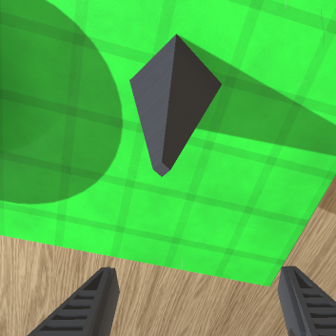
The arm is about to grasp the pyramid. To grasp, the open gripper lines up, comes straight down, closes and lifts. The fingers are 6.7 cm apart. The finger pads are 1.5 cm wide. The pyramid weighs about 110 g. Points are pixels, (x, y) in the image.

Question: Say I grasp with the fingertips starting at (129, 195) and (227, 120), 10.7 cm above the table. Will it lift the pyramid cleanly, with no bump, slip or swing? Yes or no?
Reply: Yes
